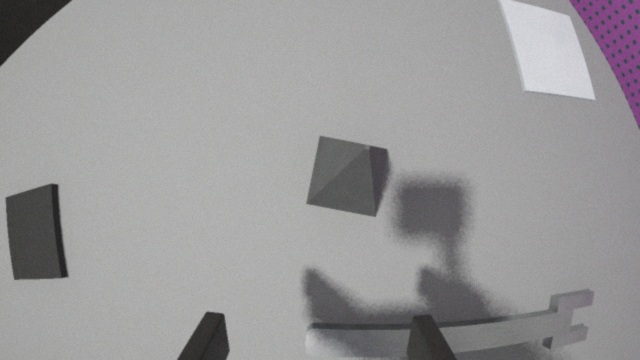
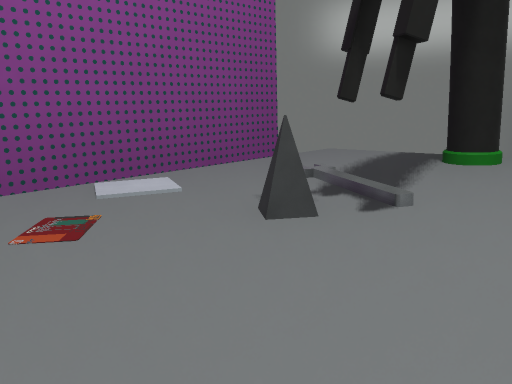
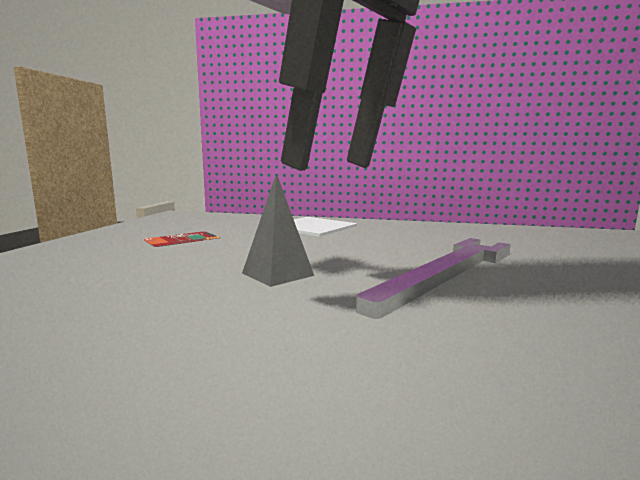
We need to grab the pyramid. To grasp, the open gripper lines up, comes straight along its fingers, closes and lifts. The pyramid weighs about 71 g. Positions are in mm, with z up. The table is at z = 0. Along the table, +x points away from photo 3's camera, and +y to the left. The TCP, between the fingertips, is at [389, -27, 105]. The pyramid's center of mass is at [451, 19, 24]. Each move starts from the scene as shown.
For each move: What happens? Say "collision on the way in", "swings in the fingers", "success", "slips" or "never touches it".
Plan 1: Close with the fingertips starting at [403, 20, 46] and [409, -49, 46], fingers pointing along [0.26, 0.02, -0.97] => never touches it
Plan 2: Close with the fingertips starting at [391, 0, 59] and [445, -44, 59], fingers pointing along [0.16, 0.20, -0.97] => never touches it
